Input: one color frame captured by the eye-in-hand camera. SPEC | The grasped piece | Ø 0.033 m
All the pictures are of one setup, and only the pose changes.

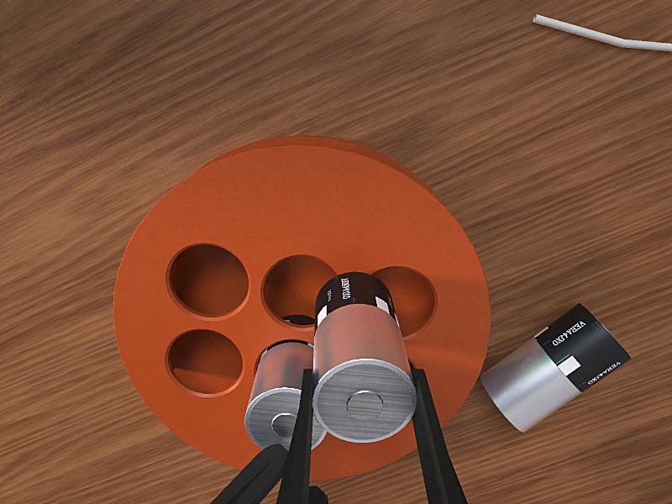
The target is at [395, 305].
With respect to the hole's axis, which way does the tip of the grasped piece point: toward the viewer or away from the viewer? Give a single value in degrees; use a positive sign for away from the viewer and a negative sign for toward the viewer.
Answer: -3.2

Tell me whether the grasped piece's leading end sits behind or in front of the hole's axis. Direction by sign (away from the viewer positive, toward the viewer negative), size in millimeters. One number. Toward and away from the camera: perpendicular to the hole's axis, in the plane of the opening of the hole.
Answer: -4
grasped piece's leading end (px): [353, 306]
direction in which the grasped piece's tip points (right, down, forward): [-0.02, -0.40, 0.92]

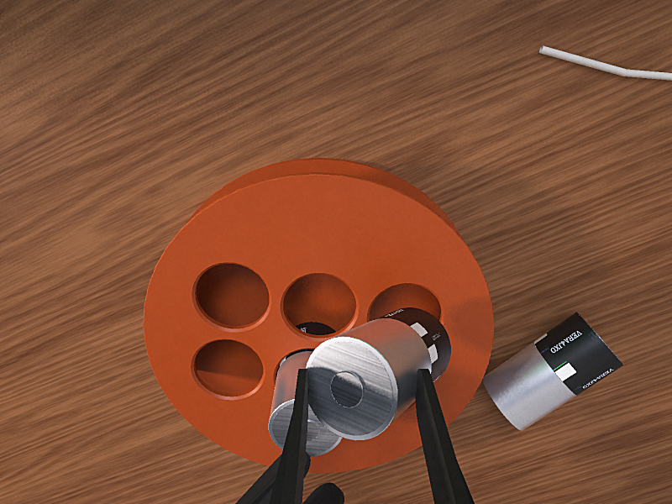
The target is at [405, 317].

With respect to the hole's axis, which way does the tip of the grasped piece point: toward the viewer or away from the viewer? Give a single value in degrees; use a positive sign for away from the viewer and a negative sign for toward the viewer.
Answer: 26.7

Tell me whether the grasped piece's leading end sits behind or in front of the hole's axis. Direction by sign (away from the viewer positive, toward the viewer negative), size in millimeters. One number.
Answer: 0
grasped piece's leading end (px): [412, 346]
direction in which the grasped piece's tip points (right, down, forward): [0.47, -0.05, 0.88]
